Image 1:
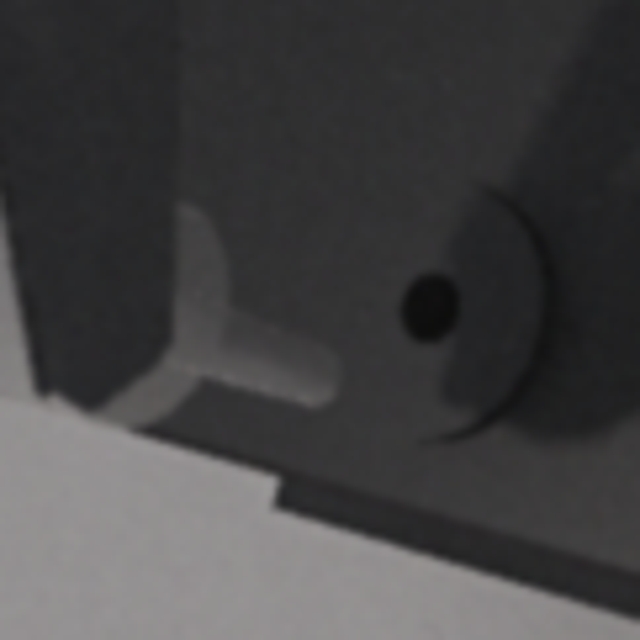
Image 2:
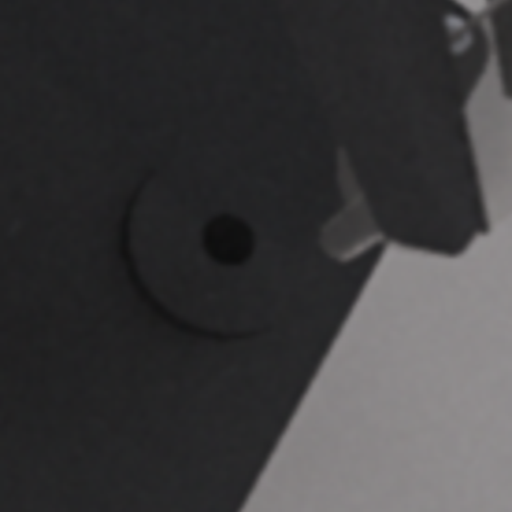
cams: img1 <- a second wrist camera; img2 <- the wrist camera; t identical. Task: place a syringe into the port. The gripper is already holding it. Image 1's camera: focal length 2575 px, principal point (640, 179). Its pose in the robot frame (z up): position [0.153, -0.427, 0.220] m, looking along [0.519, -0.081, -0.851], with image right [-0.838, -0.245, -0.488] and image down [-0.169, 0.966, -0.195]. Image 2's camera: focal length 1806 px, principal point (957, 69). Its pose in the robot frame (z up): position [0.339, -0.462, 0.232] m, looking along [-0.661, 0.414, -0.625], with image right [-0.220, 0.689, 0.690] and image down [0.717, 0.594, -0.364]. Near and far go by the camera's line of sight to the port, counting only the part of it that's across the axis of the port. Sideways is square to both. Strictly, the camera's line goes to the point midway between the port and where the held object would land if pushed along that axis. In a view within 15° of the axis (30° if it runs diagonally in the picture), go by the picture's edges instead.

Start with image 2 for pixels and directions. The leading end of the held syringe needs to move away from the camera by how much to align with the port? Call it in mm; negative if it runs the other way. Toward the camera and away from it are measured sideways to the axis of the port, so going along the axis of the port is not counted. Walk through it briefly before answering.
Image 2: leading end at (339, 239), port at (228, 240)
Image 1: leading end at (319, 376), port at (430, 308)
Let g be the gap along the axis, d the offset away from image 2's camera, and s the offset downward in image 2
s ≈ 5.6 mm
In image 2 it looks 7.4 mm out along the axis: 0.5 g + 0.87 d - 0.03 s = 7.4
In image 1 it looks 5.7 mm out along the axis: 0.58 g - 0.76 d + 0.3 s = 5.7
Solving: g = 10.5 mm, d = 2.7 mm
=> -2.7

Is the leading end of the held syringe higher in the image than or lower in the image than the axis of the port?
lower

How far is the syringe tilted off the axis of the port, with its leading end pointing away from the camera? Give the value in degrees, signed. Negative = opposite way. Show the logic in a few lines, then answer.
If it were straight, the syringe would be seen about 32° from end-on
It's seen about 28° from end-on
Its back end leans 32 - 28 = 4° nearer to the camera, so its leading end points further from the camera
=> 4

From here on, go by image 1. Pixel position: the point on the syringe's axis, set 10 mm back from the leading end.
(218, 341)

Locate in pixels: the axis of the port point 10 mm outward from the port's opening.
(344, 284)

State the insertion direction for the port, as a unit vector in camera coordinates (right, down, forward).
[0.49, 0.19, 0.85]

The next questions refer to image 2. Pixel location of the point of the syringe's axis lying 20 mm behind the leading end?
(433, 167)

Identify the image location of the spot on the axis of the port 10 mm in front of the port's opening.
(278, 206)

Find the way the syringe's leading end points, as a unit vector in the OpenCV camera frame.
[-0.62, 0.37, 0.69]

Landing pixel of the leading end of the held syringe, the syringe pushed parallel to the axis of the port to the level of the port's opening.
(286, 273)

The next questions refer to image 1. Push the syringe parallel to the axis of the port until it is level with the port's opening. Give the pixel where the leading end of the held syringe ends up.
(410, 397)
